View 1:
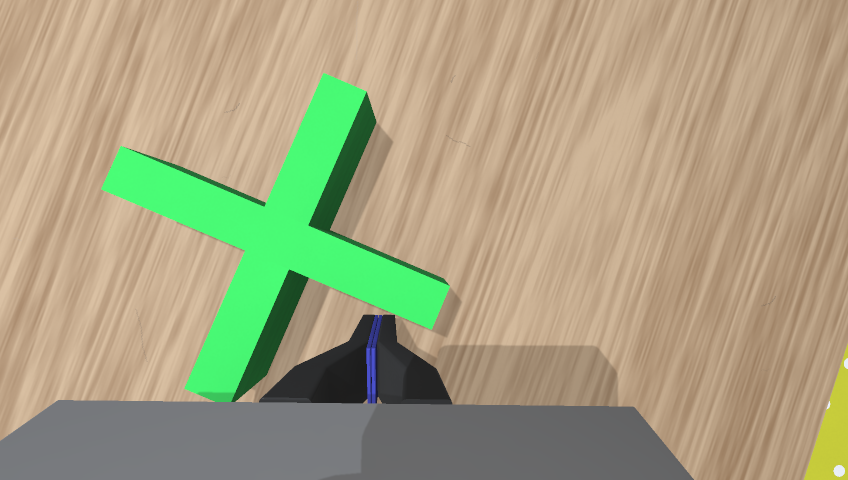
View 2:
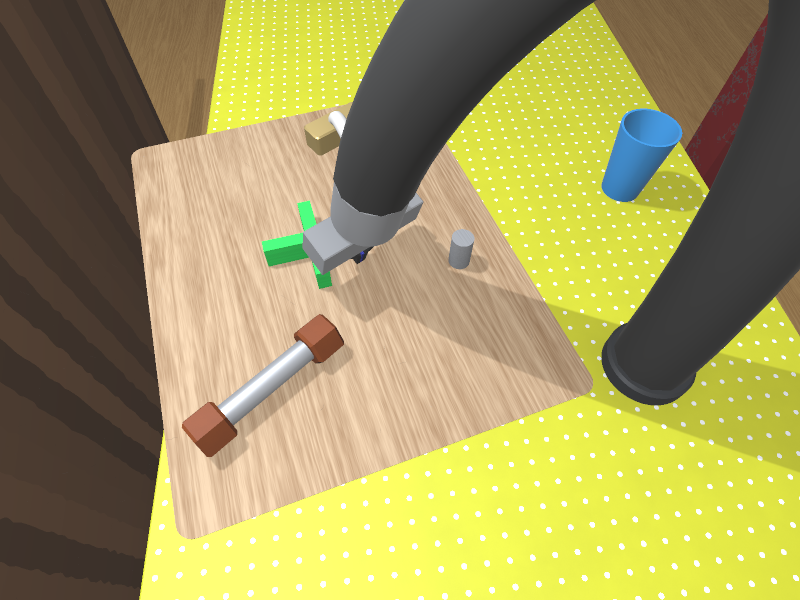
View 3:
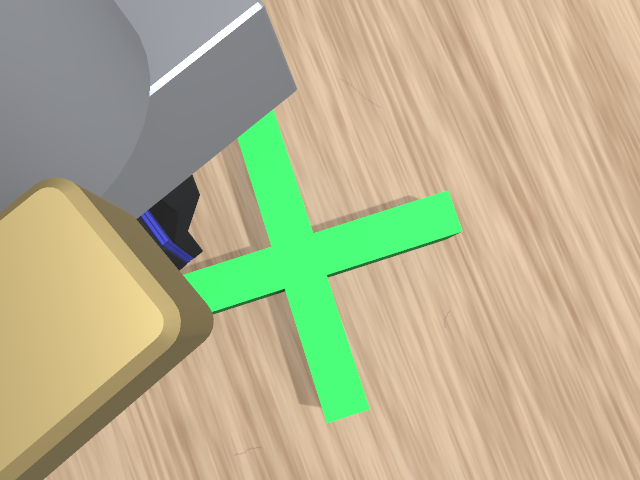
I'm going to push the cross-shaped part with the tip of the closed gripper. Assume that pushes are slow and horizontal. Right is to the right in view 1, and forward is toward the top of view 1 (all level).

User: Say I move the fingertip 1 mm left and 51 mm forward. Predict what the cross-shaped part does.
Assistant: It slides, and turns counterclockwise by about 40° (seen from above).

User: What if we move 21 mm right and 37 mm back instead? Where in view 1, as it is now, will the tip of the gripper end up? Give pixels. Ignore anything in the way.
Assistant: (433, 434)
